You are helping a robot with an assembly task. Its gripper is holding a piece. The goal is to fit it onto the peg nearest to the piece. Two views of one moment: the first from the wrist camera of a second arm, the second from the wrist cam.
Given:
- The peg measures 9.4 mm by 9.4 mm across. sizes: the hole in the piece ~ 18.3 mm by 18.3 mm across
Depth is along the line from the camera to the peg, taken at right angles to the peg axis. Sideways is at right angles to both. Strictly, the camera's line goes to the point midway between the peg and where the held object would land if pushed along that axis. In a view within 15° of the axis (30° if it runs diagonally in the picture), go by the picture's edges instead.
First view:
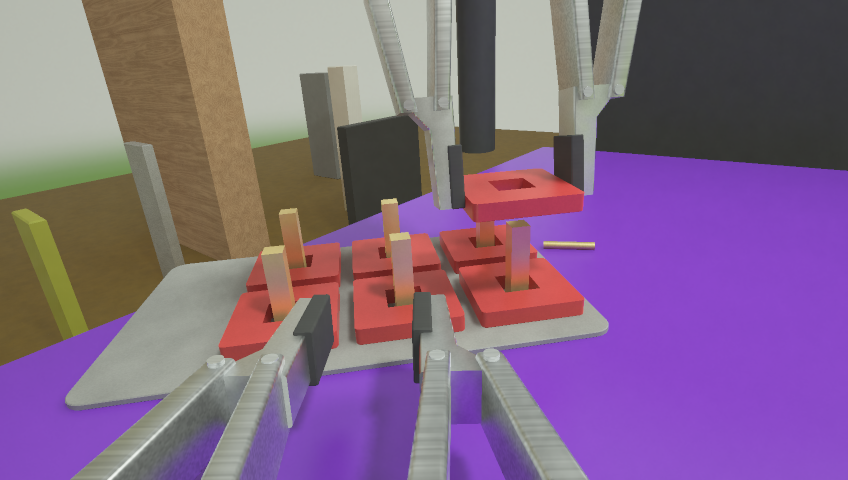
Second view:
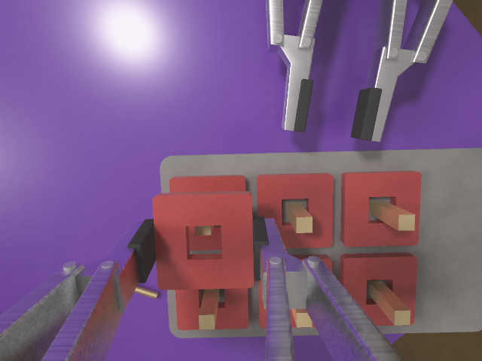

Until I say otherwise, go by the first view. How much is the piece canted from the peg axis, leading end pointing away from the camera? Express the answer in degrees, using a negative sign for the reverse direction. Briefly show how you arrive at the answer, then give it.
Leading end at x=511, y=200
10 mm back along its center line: x=511, y=180
If it were straight, that would be at x=511, y=180
The difference has a component of 0.0 px toward the camera
At about 0.54 px/mm, that's 0.0 / 0.54 = 0.0 mm
Its back end leans asin(0.0 / 10) = 0° that way
Answer: 0
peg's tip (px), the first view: x=518, y=223
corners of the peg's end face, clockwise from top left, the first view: x=505, y=221, x=523, y=219, x=530, y=225, x=512, y=227
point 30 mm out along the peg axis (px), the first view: x=519, y=163
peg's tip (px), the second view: x=202, y=227
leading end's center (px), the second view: x=205, y=237
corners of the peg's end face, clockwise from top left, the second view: x=194, y=219, x=210, y=219, x=211, y=235, x=194, y=235
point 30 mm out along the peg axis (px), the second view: x=195, y=244
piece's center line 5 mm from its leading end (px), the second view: x=204, y=240
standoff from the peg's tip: 11.4 mm
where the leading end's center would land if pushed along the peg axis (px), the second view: x=207, y=231
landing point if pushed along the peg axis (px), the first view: x=510, y=222
